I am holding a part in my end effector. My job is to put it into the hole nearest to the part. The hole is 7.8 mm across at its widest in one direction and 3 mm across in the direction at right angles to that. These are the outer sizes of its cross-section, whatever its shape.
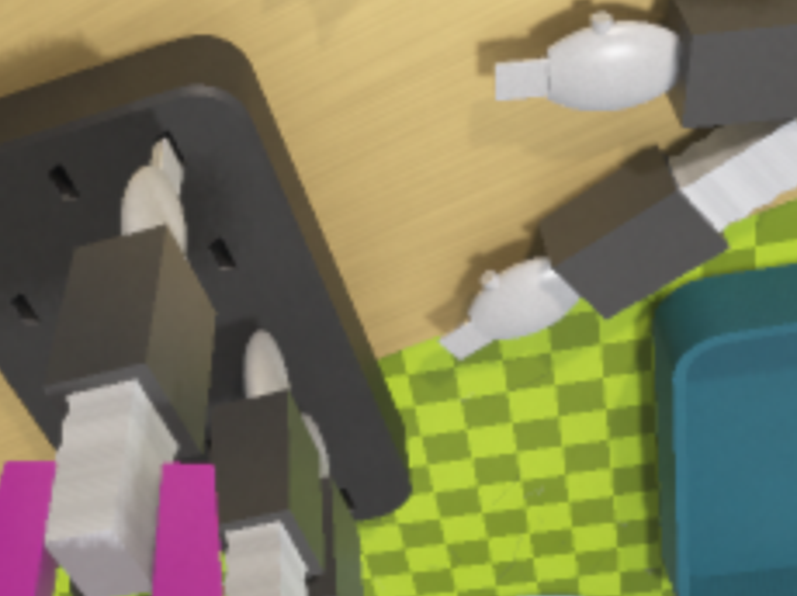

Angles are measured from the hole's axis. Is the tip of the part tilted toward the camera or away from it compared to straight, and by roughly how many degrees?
Toward the camera, 2°

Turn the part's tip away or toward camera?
away

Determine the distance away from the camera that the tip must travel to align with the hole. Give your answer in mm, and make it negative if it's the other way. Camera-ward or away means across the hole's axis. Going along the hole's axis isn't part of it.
+5.7

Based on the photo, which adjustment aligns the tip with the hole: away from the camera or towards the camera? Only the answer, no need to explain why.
Away

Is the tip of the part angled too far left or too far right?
Too far right
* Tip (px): (167,156)
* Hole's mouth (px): (169,151)
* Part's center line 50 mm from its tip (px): (131,376)
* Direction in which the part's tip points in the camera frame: [0.07, -0.66, 0.75]
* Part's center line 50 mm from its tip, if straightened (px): (143,370)
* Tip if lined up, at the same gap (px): (165,183)
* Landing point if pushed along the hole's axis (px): (170,124)
